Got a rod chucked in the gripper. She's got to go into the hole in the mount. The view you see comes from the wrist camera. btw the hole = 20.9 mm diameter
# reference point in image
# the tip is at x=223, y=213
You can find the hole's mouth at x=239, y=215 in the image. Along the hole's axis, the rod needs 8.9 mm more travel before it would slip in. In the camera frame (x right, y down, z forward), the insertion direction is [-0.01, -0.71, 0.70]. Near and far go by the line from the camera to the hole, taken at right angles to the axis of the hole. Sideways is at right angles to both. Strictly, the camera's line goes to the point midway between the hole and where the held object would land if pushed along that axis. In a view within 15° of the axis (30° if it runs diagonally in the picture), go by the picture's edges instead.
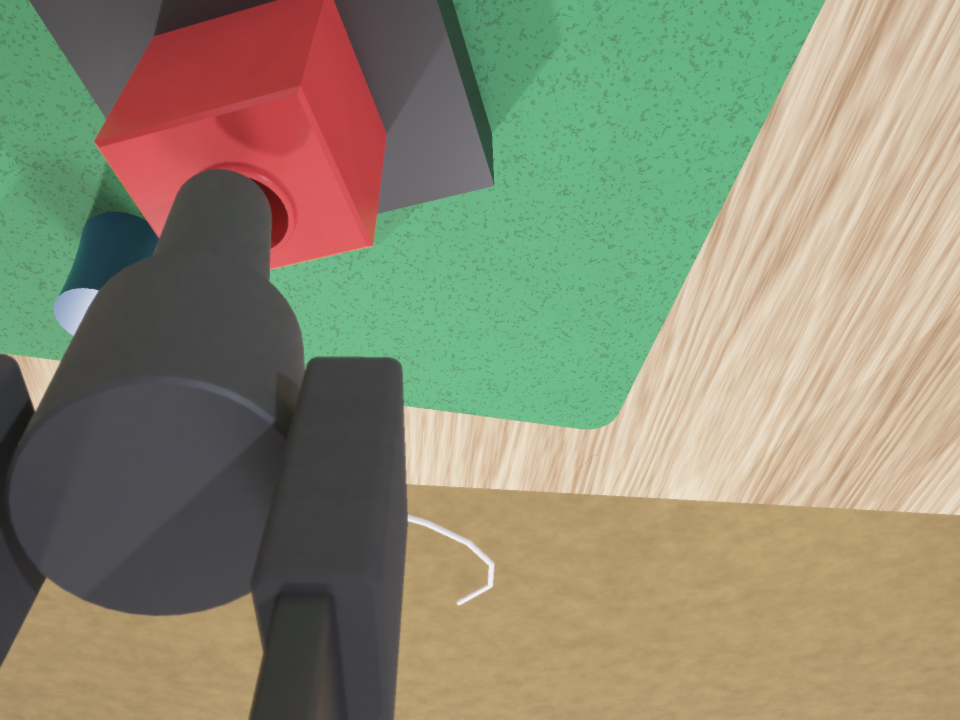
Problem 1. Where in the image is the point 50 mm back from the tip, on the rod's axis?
x=204, y=308
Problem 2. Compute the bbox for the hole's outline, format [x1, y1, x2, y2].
[190, 174, 288, 253]
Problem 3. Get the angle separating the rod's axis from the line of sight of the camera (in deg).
17 degrees
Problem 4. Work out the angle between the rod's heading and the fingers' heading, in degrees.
13 degrees
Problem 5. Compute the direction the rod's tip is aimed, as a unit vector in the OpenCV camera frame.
[-0.20, -0.44, 0.87]
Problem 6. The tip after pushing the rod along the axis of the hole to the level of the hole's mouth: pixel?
x=231, y=188
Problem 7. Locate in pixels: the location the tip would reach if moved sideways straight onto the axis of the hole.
x=232, y=241
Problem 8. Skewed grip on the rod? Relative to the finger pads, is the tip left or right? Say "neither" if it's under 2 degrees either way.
left
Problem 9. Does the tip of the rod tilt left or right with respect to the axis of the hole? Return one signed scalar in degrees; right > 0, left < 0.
-2
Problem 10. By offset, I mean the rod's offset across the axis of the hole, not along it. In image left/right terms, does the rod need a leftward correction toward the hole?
No
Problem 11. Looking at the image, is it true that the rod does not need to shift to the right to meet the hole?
No
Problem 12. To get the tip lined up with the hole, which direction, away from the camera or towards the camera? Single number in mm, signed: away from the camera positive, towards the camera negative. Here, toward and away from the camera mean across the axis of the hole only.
6
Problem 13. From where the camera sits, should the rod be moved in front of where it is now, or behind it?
behind
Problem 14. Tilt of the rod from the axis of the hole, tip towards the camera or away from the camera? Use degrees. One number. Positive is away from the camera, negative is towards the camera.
21
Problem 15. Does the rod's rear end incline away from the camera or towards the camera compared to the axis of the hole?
towards
